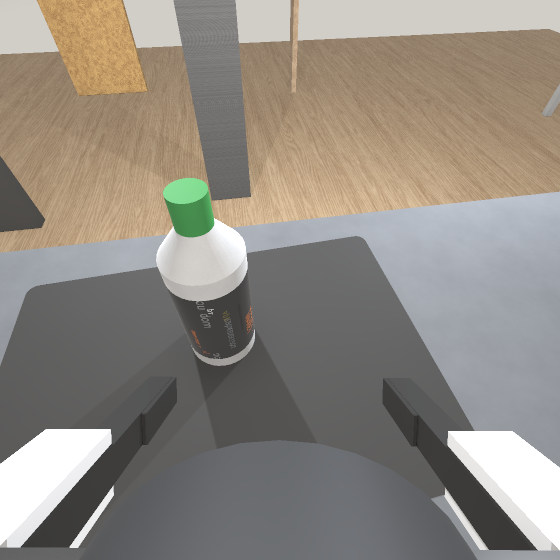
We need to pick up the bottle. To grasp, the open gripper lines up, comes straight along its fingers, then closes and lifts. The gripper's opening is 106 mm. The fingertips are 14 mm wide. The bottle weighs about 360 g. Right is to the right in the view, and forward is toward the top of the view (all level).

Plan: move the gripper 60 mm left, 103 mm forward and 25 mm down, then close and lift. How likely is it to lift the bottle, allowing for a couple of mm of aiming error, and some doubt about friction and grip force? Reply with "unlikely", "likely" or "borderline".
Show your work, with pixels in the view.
Open fingertips: (135, 272) and (270, 272)
Their height above the table: 112 mm
Way in: clear.
The fingers overlap it by 30 mm from their tips.
Width at the pads: 66 mm
Once gripped, the pads press on it about 5° from head-on.
Weight: about 360 g
Center of mass: (212, 293)
The pads can hold that.
Answer: likely

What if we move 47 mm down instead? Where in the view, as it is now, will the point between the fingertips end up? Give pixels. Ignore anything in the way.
(279, 418)

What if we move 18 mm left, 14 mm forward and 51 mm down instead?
(252, 398)

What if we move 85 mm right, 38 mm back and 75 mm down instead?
(416, 497)

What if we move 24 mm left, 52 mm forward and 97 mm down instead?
(251, 373)

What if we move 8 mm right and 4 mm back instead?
(294, 396)

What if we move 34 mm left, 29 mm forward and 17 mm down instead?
(225, 354)

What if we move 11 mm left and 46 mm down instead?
(262, 417)

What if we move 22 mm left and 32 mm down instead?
(242, 410)
